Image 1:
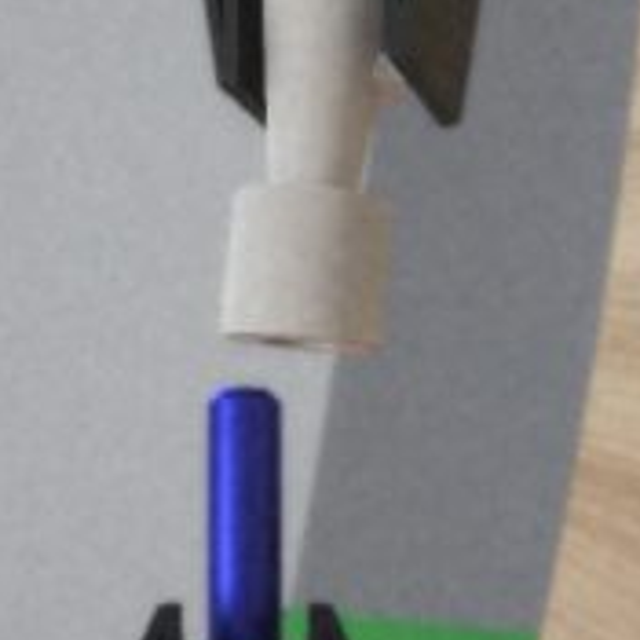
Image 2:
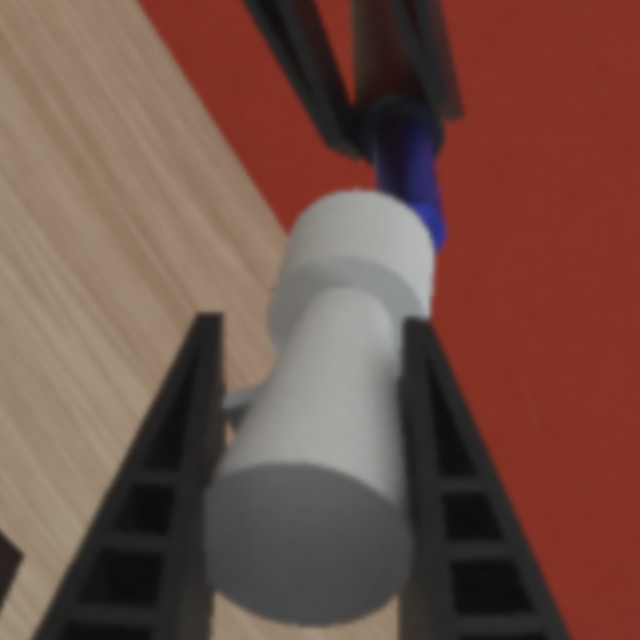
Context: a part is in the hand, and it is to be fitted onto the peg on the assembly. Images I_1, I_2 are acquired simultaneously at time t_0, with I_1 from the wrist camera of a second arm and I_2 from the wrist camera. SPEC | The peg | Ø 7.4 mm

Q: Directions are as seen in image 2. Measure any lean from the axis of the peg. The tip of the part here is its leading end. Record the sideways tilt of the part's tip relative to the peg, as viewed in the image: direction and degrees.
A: Right, 7°
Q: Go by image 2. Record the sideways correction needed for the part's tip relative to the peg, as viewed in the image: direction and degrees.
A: Left, 7°
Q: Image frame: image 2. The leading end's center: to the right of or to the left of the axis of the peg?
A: left
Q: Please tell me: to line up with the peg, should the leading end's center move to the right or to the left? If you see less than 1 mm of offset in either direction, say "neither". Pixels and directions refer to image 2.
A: right
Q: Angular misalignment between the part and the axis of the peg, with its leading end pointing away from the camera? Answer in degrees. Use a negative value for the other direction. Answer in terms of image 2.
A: 1
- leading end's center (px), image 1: (299, 344)
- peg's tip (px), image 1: (245, 389)
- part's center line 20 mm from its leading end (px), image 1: (317, 145)
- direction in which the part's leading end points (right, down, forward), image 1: [-0.10, 0.98, -0.16]
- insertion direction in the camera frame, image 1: [0.00, 0.98, -0.21]
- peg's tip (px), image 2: (413, 239)
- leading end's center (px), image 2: (360, 255)
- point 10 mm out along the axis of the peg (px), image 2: (419, 286)
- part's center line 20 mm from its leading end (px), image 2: (339, 358)
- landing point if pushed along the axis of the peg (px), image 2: (359, 237)
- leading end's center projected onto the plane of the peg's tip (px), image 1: (299, 386)
